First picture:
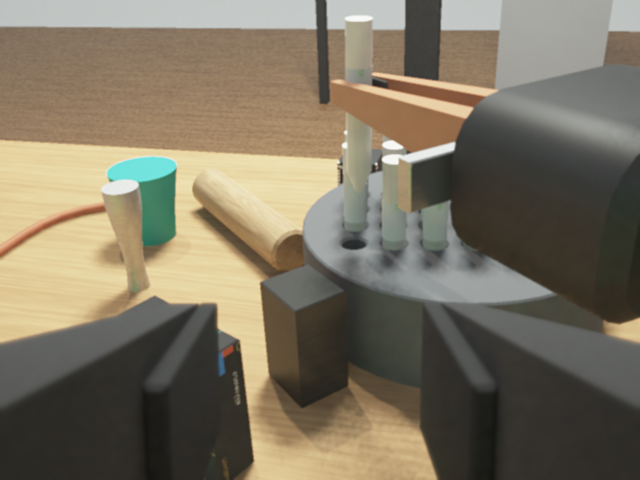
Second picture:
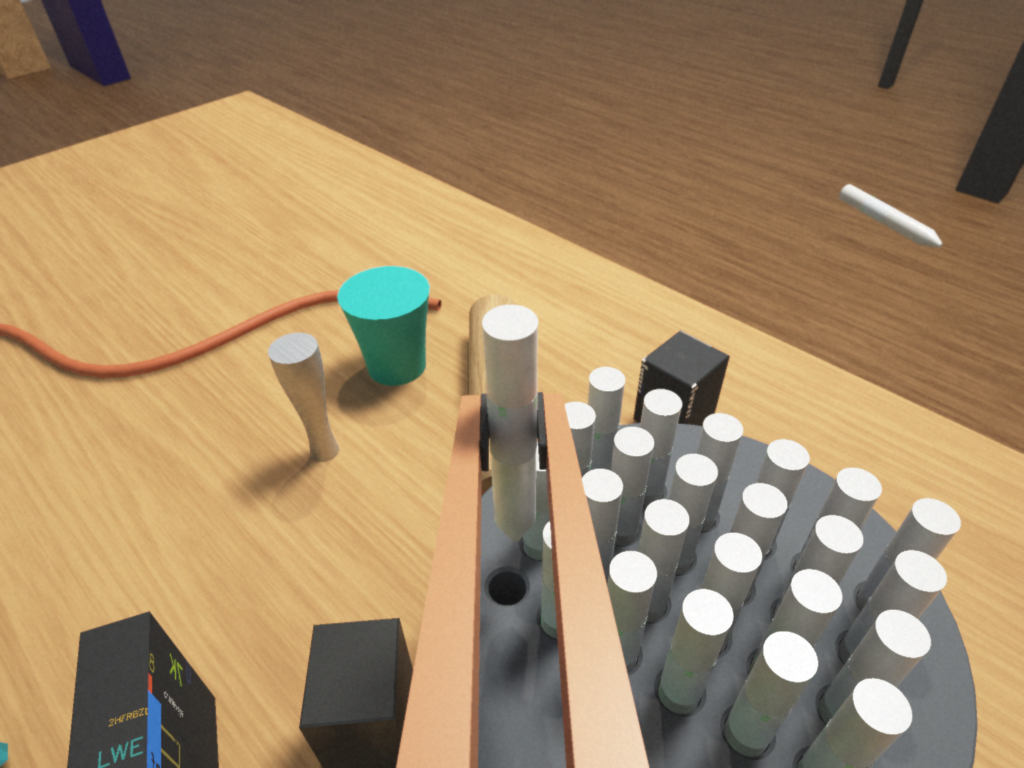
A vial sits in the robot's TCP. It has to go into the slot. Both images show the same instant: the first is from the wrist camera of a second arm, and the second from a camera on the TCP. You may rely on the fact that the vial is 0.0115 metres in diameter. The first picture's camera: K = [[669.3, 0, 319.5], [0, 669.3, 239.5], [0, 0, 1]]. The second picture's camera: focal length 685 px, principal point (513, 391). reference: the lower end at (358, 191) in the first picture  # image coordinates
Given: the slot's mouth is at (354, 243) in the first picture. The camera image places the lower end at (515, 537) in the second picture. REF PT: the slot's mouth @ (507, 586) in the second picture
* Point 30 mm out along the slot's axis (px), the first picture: (352, 187)
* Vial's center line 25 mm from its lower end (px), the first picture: (358, 141)
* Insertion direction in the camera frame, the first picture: [0.04, 0.88, 0.47]
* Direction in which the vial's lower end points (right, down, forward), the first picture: [0.03, 0.88, 0.48]
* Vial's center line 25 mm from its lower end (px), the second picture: (514, 484)
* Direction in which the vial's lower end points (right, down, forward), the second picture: [0.02, 0.71, 0.70]
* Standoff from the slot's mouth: 27 mm
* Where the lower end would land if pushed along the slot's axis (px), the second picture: (516, 587)
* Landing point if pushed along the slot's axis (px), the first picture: (359, 241)
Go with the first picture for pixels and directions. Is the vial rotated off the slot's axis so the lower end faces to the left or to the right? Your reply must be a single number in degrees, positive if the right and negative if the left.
-1
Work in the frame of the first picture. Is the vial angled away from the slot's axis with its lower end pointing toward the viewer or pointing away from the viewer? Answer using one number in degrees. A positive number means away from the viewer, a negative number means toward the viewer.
1
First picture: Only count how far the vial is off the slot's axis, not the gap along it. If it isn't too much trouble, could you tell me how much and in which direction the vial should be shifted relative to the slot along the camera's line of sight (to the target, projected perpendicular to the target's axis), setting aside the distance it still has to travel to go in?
1 mm toward the camera
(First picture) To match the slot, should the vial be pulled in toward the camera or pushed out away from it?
Pulled in
